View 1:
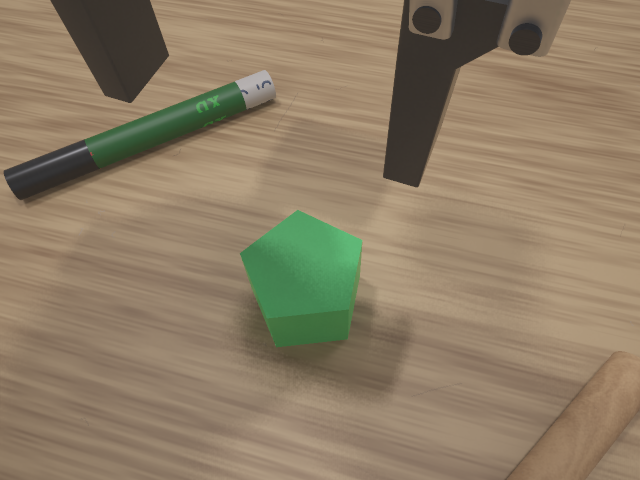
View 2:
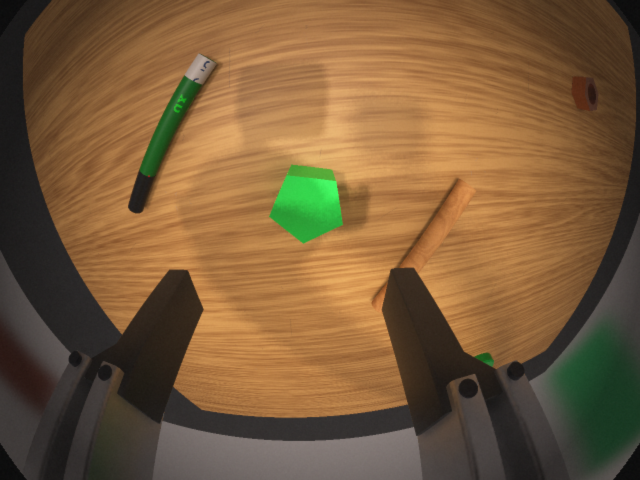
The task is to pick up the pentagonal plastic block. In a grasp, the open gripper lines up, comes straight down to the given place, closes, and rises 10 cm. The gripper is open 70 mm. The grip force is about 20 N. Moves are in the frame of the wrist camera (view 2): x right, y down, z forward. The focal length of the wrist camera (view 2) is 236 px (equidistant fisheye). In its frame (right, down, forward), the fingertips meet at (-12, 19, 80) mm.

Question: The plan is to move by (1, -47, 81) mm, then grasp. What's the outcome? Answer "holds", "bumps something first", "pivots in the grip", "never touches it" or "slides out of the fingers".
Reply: holds

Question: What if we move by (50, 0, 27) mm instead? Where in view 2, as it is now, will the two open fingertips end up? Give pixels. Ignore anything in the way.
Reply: (326, 282) and (459, 274)

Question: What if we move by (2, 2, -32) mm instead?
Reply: (149, 322) and (429, 325)

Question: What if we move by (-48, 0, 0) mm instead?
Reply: (115, 281) and (251, 291)

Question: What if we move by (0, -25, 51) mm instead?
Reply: (238, 229) and (361, 227)

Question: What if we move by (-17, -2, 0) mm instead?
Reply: (162, 282) and (339, 285)

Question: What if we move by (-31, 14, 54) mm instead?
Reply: (198, 292) and (307, 295)

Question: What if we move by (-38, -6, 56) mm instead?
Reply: (187, 261) and (294, 261)

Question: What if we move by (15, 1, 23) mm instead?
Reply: (249, 285) and (402, 282)
